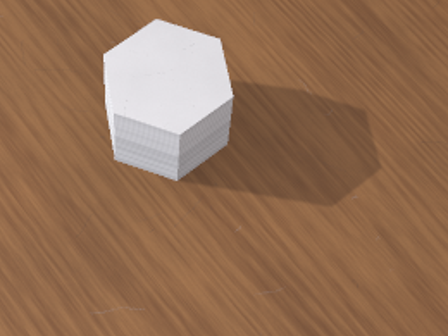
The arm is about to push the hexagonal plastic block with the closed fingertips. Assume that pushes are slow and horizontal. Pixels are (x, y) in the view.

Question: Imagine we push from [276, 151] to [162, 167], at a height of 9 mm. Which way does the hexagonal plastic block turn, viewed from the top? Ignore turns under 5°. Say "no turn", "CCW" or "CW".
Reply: CW
